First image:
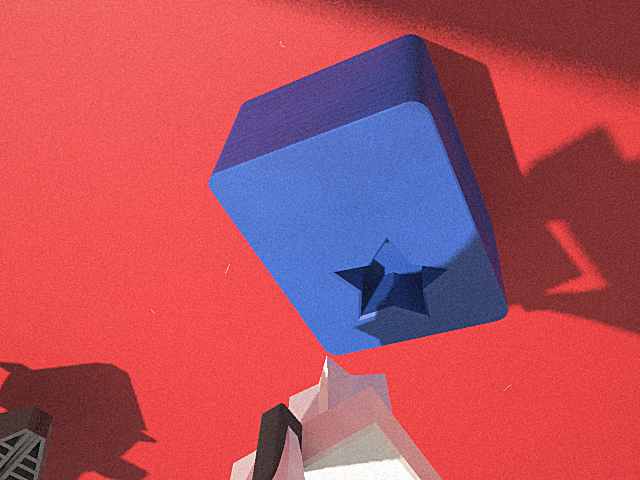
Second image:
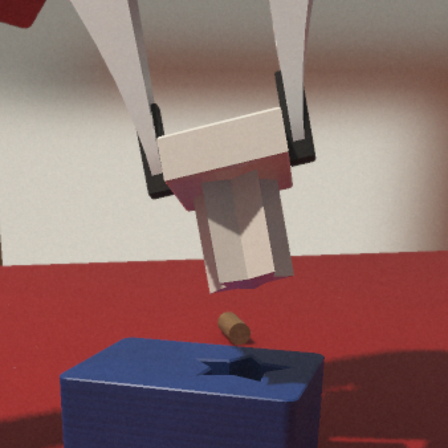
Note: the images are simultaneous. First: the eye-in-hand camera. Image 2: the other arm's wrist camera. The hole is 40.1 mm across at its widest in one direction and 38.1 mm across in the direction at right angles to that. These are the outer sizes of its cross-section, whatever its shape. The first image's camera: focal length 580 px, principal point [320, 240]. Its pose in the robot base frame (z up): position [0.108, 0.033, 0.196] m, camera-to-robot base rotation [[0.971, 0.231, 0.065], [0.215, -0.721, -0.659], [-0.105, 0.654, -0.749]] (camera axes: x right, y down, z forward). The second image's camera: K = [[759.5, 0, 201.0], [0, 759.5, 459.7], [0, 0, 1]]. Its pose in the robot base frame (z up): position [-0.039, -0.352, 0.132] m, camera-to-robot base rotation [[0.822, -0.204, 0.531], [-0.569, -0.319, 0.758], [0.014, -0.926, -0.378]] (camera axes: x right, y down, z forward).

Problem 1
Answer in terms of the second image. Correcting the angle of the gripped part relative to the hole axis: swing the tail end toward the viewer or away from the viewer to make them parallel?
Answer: toward
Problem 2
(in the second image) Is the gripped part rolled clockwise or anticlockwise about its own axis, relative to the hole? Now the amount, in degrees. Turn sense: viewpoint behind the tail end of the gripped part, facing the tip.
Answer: 9° anticlockwise
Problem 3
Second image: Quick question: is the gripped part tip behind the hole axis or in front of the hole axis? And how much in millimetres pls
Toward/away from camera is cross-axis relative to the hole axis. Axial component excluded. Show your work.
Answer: The second image: tip at [250, 282], hole at [239, 366]
The first image: tip at [341, 398], hole at [391, 285]
Let g be the gap along the axis, d the offset away from the second image's camera, and s the offset to the right in the second image
s ≈ 3.0 mm
In the second image it looks 31.0 mm out along the axis: 0.97 g + 0.26 d = 31.0
In the first image it looks -15.6 mm across the axis (right is positive): 0.81 d + 0.58 s = -15.6
Solving: g = 37.7 mm, d = -21.4 mm
Answer: 21.4 mm in front
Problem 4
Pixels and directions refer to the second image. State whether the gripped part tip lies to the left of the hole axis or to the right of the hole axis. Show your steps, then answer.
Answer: Tip at [250, 282], hole at [239, 366]
Gap along the axis ≈ 37.9 mm
Pushed straight in, it lands at [246, 381]
Its miss has a component of 7.5 px to the right
Scale that way ≈ 2.49 px/mm
Offset = 7.5 / 2.49 = 3.0 mm
Answer: right
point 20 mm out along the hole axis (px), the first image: [390, 328]
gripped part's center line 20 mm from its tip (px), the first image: [343, 439]
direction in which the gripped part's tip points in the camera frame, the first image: [0.00, -0.34, 0.94]
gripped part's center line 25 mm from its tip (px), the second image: [238, 215]
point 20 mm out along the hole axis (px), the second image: [241, 318]
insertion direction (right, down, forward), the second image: [-0.01, 0.93, 0.38]
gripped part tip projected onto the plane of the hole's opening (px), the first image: [349, 312]
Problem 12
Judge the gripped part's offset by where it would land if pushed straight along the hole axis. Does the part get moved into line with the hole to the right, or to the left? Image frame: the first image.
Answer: right
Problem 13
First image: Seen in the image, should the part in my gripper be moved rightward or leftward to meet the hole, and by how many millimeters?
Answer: Rightward, 14.8 mm
